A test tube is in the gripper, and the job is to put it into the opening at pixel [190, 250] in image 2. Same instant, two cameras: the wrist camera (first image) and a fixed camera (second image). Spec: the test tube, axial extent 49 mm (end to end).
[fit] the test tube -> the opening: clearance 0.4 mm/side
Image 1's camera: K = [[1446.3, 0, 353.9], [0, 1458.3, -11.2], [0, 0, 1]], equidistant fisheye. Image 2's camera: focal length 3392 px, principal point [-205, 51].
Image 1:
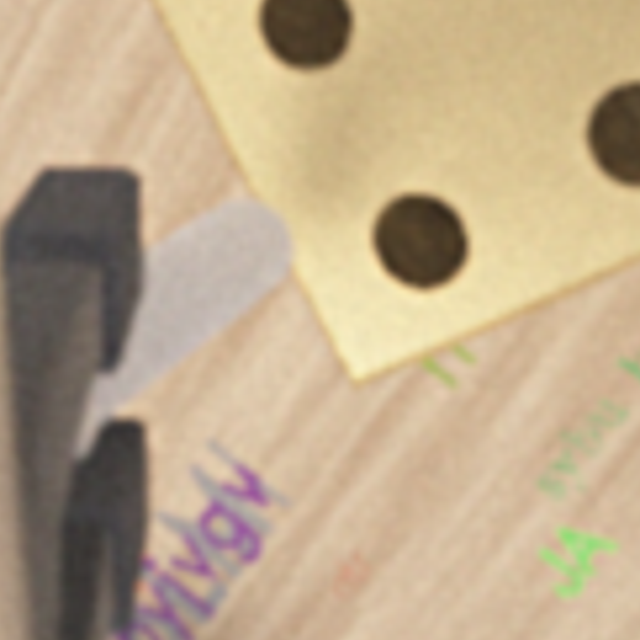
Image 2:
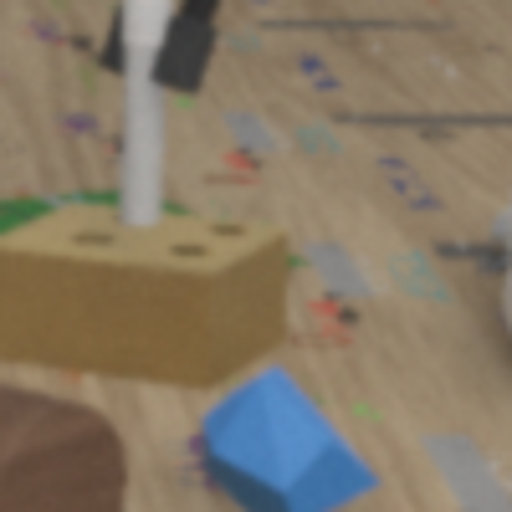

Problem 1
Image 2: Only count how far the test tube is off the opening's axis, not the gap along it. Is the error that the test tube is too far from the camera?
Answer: No

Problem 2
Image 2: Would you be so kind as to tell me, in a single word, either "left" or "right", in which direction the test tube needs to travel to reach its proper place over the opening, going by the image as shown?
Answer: right

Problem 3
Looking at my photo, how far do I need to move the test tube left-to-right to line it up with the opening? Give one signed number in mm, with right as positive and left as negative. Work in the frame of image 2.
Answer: +10.3 mm
